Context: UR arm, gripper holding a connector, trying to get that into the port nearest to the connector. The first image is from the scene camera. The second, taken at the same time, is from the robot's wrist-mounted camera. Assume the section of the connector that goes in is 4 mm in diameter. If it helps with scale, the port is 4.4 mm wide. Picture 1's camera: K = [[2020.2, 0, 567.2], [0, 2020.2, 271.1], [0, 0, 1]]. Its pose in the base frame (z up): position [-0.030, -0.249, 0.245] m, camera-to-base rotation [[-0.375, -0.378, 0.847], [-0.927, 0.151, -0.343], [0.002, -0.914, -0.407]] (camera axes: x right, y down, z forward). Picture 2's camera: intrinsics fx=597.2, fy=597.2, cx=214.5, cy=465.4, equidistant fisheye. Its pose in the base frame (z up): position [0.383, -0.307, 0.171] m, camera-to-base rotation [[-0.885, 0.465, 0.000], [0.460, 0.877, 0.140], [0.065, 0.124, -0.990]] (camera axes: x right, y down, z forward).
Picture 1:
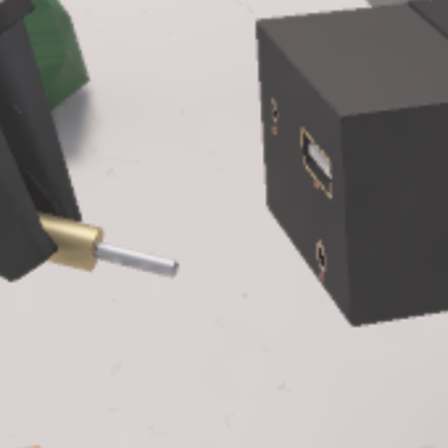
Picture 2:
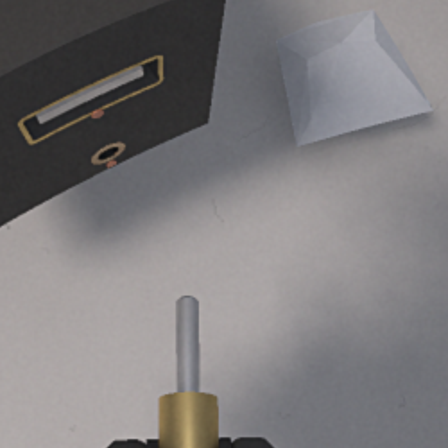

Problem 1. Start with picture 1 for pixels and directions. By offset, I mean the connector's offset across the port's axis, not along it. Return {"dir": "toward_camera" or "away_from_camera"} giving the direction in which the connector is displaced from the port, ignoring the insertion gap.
{"dir": "toward_camera"}
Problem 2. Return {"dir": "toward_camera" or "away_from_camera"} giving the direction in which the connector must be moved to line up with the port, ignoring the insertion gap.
{"dir": "away_from_camera"}
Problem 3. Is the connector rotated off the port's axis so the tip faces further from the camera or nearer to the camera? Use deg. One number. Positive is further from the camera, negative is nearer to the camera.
-20
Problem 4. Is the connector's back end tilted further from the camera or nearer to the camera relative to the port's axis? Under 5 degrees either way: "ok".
Further
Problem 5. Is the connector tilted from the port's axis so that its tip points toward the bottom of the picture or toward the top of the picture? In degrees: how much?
Down, 23 degrees
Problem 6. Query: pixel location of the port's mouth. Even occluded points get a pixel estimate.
[321, 257]
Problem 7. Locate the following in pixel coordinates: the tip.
[176, 270]
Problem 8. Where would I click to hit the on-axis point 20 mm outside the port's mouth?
[233, 270]
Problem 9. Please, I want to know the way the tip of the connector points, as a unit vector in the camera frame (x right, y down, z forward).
[0.97, 0.24, 0.01]
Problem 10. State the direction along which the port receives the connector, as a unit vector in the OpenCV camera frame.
[0.93, -0.15, 0.34]
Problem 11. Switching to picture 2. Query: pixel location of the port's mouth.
[108, 153]
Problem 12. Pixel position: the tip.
[187, 298]
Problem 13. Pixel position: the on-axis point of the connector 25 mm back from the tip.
[188, 439]
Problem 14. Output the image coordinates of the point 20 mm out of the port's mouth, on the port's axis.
[156, 241]
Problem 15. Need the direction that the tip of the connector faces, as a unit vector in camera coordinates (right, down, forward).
[-0.02, -0.99, 0.10]
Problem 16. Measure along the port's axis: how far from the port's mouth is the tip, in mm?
32.4 mm
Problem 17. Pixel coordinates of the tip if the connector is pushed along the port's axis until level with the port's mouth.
[106, 149]
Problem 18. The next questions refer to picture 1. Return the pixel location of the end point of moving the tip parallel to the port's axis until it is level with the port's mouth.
[321, 248]
